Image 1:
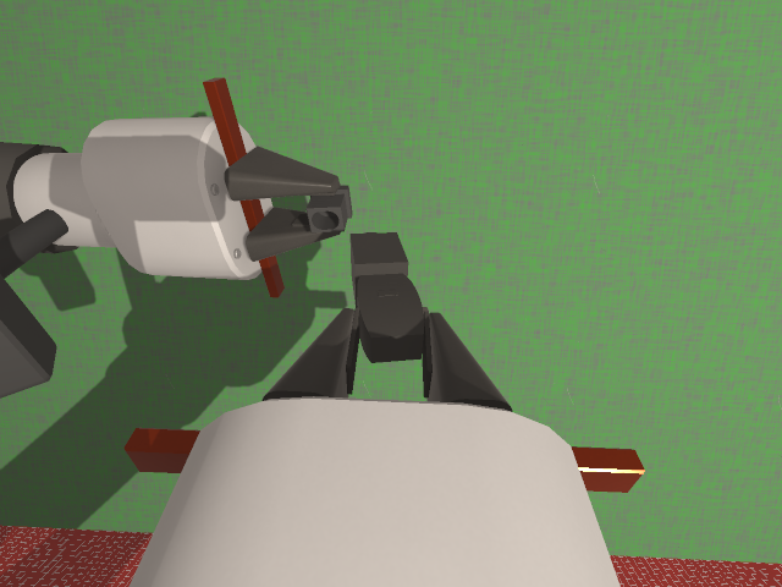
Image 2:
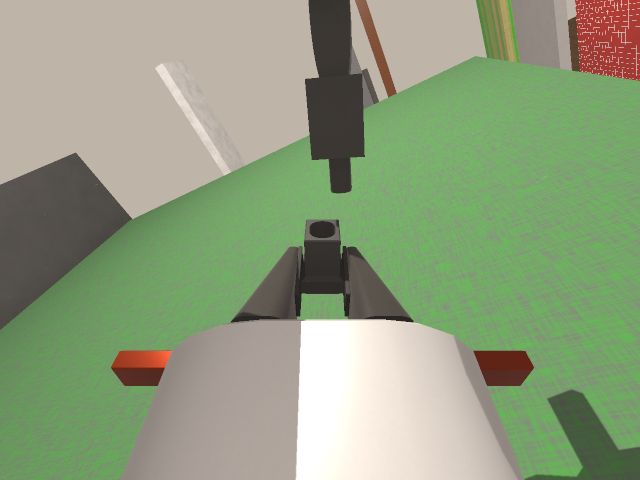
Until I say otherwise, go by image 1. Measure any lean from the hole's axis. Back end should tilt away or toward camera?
away
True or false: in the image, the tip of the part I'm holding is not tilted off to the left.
False
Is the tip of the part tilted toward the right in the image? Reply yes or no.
no
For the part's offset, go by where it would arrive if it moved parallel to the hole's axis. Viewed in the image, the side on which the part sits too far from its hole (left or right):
Right
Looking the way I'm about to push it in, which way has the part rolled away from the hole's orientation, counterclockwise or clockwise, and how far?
Clockwise, 6°.
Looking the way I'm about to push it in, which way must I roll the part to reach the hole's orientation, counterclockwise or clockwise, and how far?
Counterclockwise, 6°.
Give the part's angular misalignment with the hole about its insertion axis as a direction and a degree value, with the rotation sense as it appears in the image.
clockwise 6 deg
